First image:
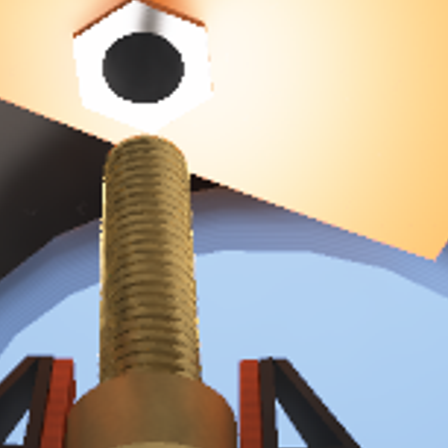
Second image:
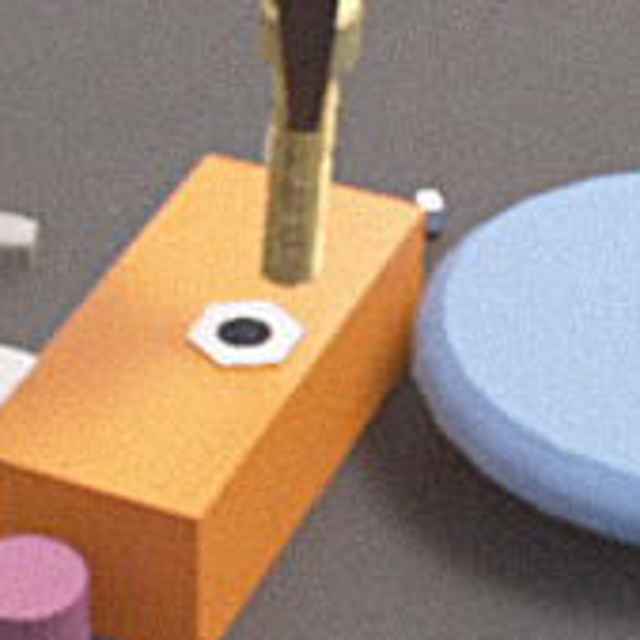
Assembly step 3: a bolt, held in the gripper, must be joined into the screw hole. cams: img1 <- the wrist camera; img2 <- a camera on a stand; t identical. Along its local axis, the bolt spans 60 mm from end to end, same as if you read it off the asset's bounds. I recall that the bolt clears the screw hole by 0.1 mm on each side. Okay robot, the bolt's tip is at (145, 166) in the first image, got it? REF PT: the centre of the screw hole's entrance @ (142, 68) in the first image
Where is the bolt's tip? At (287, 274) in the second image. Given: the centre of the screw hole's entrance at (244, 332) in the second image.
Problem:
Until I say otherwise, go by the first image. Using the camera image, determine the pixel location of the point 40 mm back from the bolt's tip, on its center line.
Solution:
(150, 374)
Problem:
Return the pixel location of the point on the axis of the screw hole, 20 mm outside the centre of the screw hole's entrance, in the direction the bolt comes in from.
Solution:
(137, 142)
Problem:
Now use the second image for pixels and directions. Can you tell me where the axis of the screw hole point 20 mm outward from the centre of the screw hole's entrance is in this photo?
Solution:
(246, 248)
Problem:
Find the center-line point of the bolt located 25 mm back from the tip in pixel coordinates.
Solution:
(297, 163)
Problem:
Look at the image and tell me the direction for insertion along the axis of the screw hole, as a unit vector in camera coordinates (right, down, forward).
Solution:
[0.05, 0.78, 0.62]
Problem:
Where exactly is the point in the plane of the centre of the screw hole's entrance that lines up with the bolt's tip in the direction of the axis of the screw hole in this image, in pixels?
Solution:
(285, 330)
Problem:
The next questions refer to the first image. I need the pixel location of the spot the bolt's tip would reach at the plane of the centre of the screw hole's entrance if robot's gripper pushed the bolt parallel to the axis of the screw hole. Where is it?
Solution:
(148, 116)
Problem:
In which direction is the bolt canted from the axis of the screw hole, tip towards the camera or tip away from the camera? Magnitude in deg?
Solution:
Towards, 3°
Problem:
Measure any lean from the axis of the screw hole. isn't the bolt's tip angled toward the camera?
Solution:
yes
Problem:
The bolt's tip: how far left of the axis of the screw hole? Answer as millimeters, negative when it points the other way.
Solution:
-1.3
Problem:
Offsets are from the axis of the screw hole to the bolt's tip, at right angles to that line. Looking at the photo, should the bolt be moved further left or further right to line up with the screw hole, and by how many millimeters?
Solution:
Further left, 1.3 mm
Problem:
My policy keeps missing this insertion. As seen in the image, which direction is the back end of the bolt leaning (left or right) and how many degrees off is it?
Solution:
Right, 3 degrees
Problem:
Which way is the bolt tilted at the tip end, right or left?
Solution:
Left
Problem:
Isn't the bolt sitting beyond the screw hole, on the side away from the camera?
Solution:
Yes
